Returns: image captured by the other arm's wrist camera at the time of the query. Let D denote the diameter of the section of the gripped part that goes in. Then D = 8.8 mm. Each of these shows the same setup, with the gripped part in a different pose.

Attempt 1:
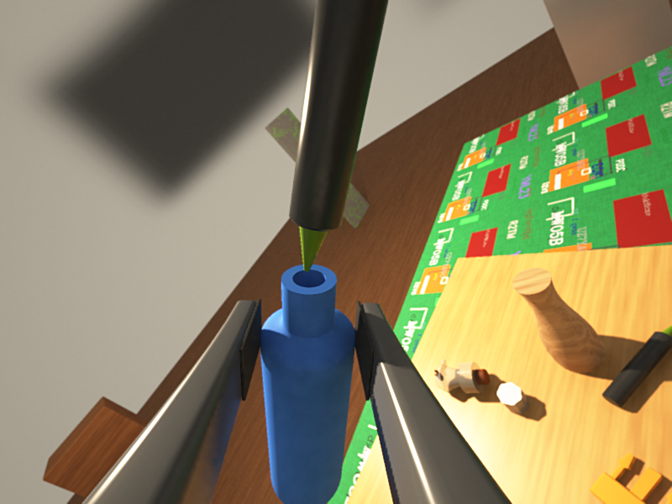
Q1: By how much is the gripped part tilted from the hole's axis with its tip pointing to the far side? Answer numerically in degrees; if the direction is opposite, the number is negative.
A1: -1
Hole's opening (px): (309, 278)
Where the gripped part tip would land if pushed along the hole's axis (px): (306, 282)

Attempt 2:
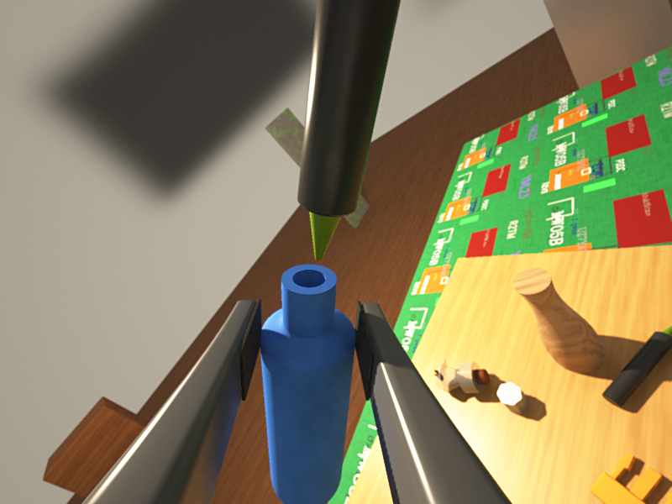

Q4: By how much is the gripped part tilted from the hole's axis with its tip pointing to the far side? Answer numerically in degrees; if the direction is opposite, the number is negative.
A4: 4
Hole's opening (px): (309, 278)
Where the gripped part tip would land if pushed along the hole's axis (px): (317, 295)
